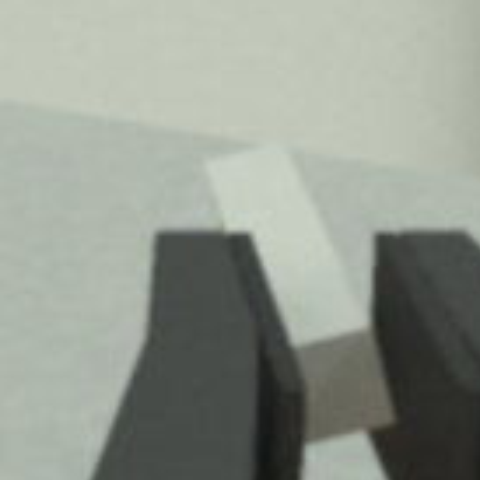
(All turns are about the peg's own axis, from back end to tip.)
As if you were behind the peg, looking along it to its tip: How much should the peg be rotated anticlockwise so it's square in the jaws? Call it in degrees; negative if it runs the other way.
-15.8
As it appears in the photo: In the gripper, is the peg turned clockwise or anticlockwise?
Anticlockwise
